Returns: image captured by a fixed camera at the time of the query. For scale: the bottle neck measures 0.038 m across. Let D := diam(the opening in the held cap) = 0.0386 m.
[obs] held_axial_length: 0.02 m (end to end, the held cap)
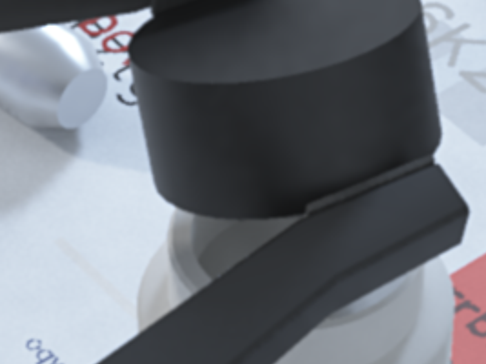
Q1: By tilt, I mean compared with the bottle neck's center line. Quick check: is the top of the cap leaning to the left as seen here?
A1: Yes.

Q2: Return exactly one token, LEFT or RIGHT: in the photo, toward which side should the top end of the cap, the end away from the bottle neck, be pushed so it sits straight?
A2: RIGHT

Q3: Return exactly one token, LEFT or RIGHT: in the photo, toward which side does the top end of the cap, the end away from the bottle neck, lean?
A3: LEFT

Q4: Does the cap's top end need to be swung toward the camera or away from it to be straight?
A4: The top end needs to be swung toward the camera.

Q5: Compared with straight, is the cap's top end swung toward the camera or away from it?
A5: The top end is swung away from the camera.

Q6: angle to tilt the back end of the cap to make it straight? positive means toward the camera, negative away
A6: +19.4°
